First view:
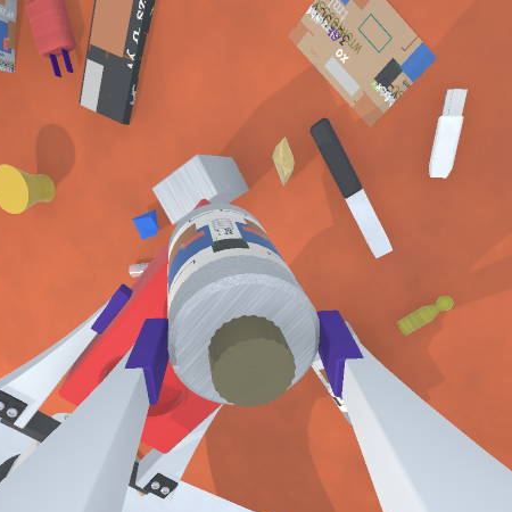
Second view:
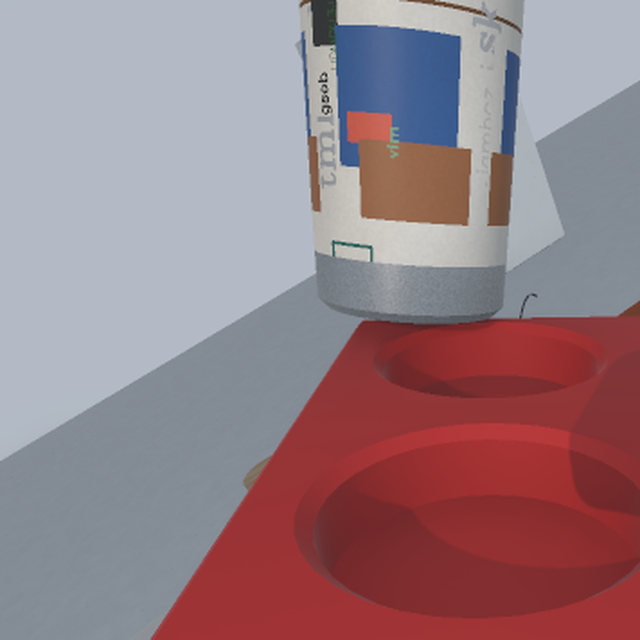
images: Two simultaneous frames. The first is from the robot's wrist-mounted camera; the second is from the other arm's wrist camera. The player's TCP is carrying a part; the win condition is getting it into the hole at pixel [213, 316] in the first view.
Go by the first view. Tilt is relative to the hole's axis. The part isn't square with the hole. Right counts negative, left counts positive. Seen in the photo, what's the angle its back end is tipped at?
-7°
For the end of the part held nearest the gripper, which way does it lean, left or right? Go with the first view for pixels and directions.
right
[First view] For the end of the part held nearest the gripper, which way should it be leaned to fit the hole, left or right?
left
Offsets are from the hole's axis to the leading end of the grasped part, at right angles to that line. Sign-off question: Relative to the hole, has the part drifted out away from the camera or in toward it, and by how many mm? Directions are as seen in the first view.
In toward the camera, 33.8 mm
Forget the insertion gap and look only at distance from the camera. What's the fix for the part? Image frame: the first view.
Move it away from the camera.
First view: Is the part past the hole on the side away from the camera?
No
